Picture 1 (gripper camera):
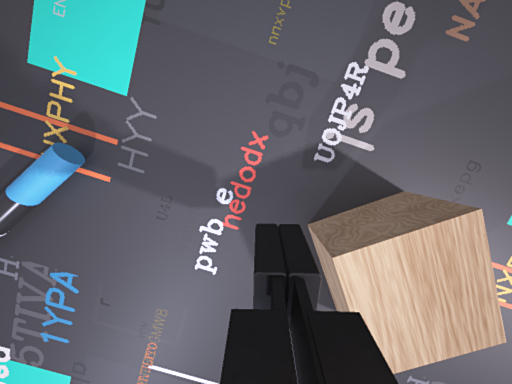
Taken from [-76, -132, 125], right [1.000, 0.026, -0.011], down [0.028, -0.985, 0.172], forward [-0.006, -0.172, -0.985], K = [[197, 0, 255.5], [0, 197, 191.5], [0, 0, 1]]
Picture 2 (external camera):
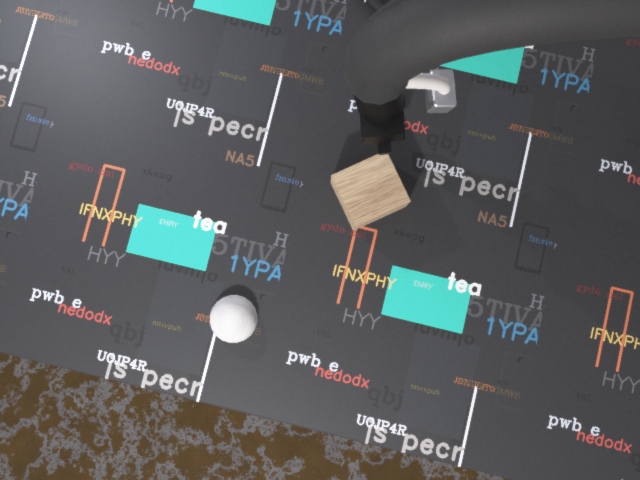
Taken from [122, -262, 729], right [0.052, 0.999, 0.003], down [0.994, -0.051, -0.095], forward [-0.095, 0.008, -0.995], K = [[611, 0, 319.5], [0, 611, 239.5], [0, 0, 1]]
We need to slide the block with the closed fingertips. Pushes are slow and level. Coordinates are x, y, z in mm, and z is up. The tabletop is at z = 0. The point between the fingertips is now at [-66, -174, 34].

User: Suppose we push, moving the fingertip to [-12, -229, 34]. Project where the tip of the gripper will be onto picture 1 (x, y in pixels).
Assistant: [372, 344]

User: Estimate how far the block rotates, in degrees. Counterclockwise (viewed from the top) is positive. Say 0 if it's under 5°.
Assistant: 14
